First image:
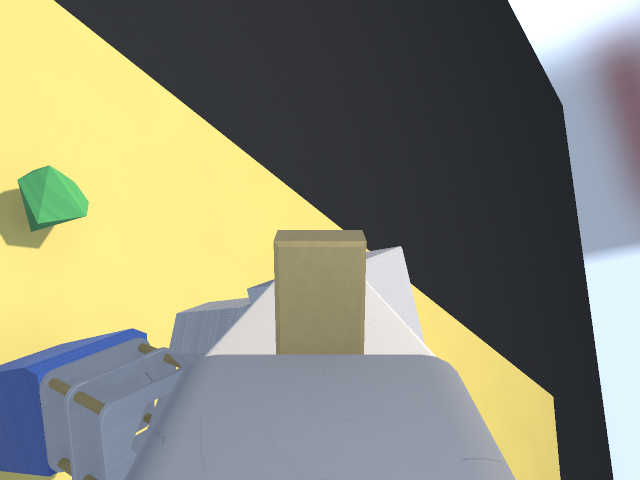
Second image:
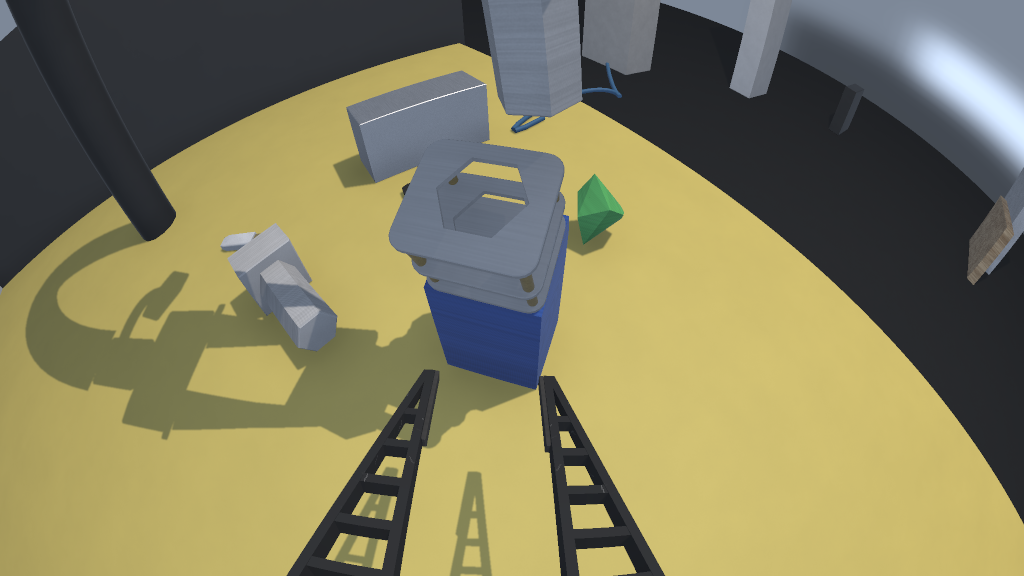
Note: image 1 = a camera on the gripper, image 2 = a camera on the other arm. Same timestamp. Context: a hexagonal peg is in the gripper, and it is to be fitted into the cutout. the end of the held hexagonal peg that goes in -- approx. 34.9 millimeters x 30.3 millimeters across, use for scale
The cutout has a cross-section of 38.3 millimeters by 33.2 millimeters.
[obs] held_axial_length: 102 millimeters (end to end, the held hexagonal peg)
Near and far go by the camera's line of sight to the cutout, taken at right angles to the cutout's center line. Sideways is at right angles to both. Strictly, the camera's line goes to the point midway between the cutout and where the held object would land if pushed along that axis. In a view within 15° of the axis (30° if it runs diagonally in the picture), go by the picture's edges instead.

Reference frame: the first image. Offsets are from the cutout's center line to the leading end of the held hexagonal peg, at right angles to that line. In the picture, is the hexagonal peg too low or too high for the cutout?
It's too high in the picture.

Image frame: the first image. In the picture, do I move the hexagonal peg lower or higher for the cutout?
Move it lower in the picture.

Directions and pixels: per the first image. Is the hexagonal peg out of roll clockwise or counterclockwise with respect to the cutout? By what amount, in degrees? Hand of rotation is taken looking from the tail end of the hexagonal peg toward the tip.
1 deg counterclockwise

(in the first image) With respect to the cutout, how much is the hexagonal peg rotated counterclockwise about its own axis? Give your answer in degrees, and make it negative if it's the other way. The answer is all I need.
1

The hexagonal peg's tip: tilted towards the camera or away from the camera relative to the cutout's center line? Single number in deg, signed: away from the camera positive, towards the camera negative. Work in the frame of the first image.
15

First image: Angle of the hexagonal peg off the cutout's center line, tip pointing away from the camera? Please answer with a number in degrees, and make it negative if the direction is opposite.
15

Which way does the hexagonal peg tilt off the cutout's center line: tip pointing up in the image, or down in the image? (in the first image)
down

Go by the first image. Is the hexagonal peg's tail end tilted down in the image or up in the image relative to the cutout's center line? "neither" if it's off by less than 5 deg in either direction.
up

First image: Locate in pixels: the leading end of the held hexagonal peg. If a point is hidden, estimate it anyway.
[199, 339]

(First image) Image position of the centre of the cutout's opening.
[166, 427]

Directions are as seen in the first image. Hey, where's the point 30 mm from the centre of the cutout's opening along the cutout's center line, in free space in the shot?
[211, 451]

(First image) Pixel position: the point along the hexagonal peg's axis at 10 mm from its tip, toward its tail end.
[212, 339]

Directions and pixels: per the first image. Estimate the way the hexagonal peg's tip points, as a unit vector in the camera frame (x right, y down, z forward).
[-0.73, 0.15, 0.67]

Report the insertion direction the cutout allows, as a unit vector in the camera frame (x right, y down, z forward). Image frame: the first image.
[-0.82, -0.13, 0.56]

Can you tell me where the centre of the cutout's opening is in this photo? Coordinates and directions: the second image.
[480, 195]

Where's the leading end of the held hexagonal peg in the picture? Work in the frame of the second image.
[539, 99]

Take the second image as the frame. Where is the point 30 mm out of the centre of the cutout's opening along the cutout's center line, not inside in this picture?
[462, 146]

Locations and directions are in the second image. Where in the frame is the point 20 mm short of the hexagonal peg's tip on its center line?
[534, 54]

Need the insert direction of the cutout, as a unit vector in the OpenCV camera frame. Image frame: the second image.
[0.13, 0.32, 0.94]

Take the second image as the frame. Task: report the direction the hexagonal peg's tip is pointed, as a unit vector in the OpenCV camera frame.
[0.12, 0.59, 0.79]

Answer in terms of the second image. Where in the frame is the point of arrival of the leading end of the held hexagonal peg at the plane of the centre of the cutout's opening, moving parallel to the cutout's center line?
[541, 117]

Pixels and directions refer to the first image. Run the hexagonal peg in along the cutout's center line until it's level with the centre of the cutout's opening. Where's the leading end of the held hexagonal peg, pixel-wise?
[183, 333]
